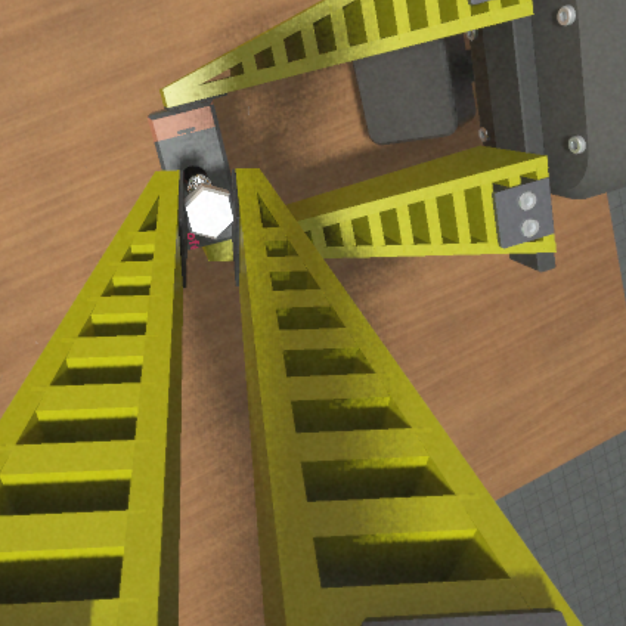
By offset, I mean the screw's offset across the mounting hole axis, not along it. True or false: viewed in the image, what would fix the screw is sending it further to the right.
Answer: False
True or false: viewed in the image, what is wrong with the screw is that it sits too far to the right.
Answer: True
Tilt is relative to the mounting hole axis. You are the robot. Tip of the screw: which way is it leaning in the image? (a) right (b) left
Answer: b
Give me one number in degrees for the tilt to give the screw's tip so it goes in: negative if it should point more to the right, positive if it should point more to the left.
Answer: -3°
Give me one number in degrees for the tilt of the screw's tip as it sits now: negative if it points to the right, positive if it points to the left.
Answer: +3°
